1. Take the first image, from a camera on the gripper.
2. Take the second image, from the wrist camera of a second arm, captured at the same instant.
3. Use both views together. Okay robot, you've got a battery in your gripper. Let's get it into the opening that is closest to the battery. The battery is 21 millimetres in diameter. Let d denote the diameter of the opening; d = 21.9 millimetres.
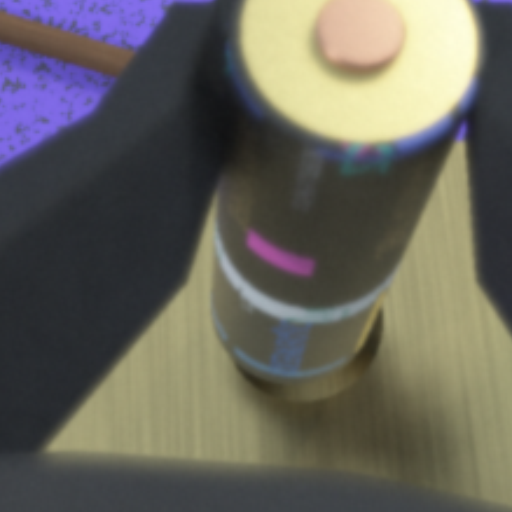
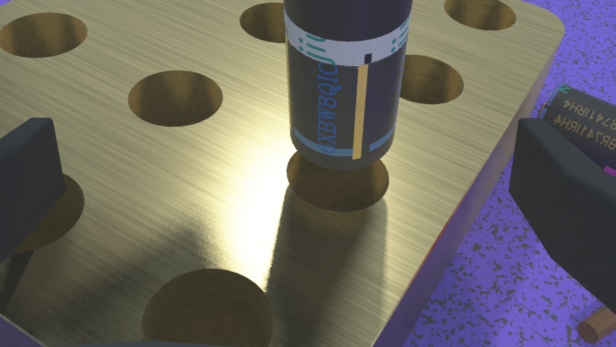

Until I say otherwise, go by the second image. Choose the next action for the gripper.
Tilt the battery's top 4° right and 7° farther from the camera, pivoting on its tip. Move the battery 0.5 mm right and 1.2 mm closer to the camera. Then slide it straight in.
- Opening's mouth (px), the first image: [303, 321]
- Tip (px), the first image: [292, 304]
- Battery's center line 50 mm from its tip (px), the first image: [333, 140]
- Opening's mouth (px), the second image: [337, 173]
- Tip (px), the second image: [341, 131]
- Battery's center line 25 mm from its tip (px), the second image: [346, 30]
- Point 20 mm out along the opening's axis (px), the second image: [349, 97]
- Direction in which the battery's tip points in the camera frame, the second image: [0.01, 0.64, 0.77]
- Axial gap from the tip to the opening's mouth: 10.6 mm
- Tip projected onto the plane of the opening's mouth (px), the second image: [336, 169]
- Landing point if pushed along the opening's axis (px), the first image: [297, 329]
